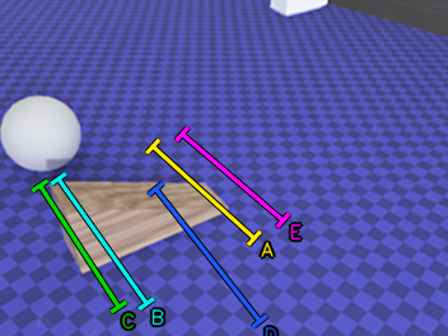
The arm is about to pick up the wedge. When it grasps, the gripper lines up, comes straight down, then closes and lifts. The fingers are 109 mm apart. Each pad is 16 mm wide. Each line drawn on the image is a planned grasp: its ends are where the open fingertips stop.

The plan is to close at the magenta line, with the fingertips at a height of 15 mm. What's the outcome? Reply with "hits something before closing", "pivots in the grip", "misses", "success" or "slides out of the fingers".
misses
